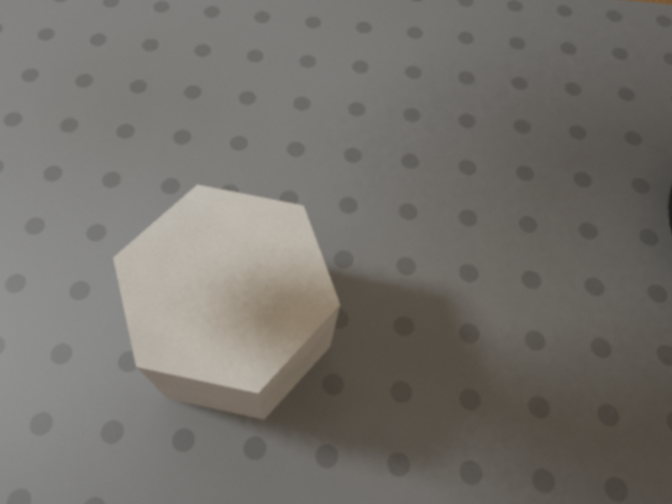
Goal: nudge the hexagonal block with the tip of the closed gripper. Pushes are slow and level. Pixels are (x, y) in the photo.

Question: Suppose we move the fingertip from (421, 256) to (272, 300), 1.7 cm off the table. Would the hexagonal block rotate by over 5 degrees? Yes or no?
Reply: No
